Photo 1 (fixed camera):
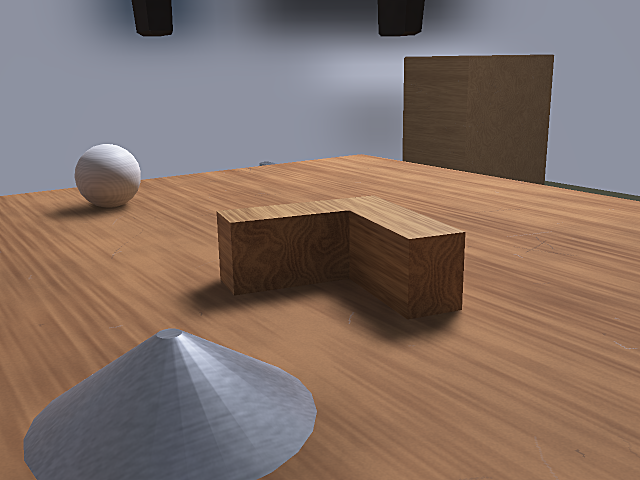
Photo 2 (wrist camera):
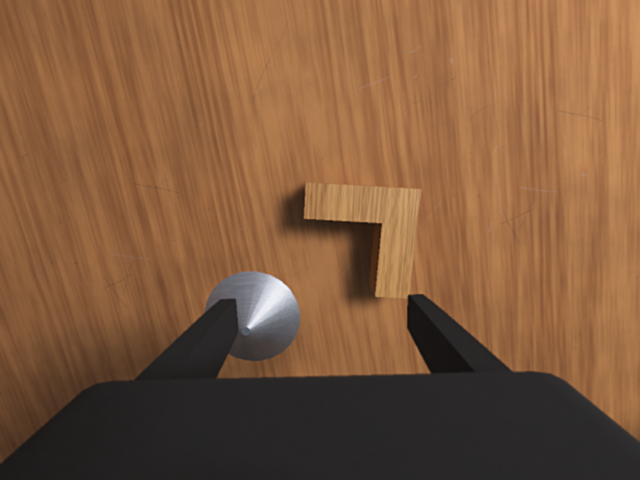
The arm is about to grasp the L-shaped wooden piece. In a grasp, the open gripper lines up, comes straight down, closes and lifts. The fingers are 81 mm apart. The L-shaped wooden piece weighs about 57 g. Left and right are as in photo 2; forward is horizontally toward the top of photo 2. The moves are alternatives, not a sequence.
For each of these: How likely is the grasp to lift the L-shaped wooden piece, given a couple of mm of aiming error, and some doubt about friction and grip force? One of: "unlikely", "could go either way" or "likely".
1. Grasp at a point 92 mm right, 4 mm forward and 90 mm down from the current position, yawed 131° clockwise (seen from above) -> unlikely
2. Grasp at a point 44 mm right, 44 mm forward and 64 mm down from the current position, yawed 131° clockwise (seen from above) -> unlikely
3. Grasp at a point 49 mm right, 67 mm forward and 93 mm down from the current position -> unlikely
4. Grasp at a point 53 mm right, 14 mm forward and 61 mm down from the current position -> unlikely
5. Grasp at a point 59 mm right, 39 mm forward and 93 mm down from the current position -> unlikely
